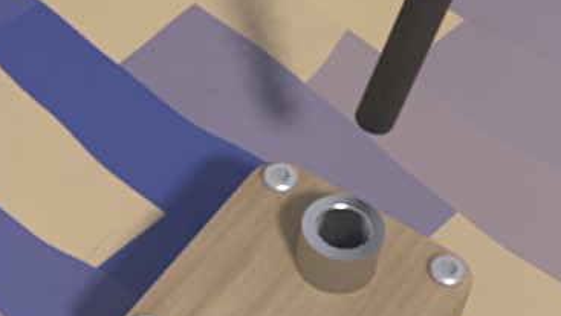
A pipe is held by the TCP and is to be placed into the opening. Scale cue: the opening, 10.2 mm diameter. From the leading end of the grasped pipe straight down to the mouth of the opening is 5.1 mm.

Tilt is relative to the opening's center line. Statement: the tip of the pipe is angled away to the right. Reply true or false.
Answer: false

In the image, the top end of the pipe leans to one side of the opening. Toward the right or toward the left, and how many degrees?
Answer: Toward the right, 7°

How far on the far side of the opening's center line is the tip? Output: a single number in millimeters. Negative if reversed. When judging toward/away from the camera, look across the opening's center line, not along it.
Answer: +24

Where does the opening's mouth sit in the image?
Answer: (343, 227)

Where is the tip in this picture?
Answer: (374, 119)

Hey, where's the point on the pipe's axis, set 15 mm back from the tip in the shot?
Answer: (397, 68)

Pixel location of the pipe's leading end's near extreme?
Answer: (370, 134)

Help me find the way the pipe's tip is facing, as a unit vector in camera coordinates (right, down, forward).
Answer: [-0.12, 0.53, 0.84]

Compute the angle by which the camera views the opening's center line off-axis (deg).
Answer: 39

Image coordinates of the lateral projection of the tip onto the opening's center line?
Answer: (347, 210)

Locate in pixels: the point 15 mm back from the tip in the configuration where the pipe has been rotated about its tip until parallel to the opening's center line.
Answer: (388, 65)

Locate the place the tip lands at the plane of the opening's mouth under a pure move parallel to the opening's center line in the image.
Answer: (370, 136)
